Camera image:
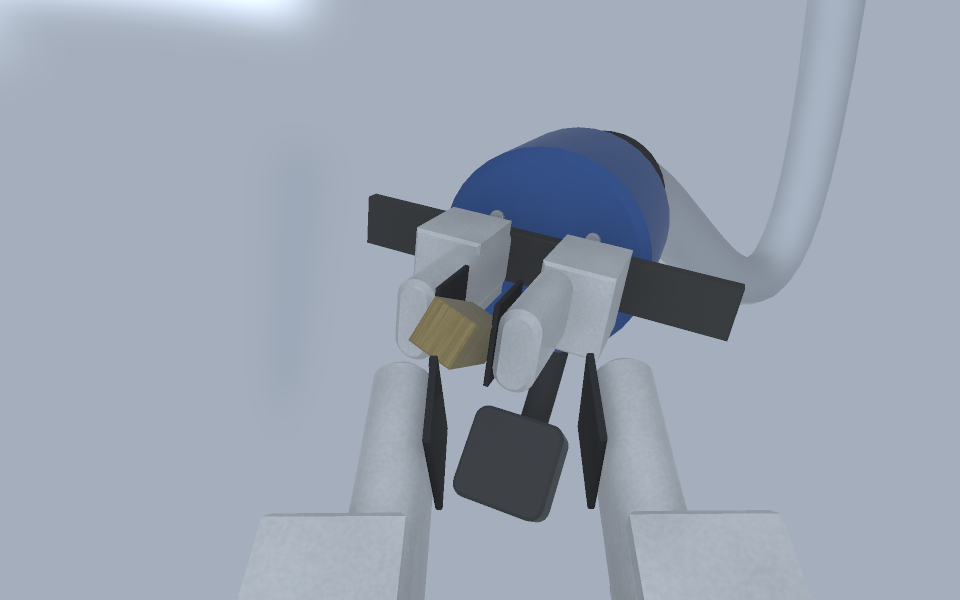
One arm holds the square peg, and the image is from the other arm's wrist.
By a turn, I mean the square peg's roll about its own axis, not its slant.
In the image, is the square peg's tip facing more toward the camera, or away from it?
toward

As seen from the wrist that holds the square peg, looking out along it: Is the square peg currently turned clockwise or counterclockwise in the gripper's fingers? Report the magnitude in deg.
counterclockwise, 17°
